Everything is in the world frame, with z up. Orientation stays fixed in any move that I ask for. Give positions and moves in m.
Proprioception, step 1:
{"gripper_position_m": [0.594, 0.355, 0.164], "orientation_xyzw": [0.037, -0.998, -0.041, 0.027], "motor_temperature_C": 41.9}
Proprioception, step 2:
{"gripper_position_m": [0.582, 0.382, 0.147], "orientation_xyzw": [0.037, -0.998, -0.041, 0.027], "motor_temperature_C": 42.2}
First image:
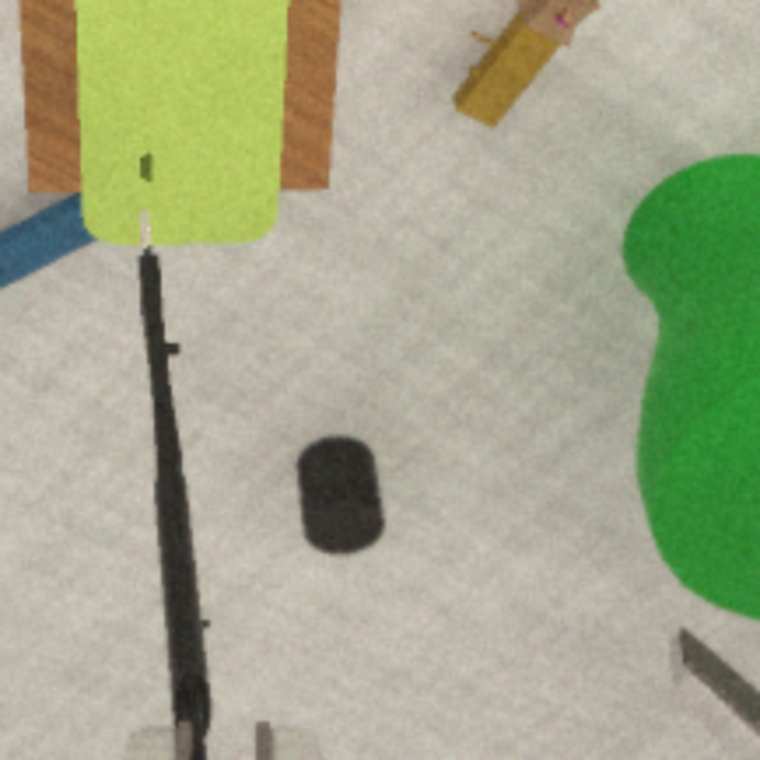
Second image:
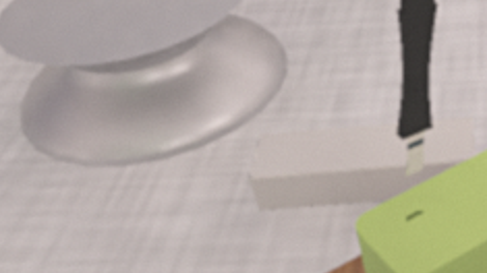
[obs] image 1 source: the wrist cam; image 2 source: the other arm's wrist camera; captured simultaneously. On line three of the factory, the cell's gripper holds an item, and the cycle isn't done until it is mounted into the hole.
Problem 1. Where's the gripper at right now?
[0.582, 0.382, 0.147]

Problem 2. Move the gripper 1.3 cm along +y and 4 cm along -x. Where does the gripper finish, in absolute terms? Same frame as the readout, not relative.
[0.542, 0.395, 0.147]
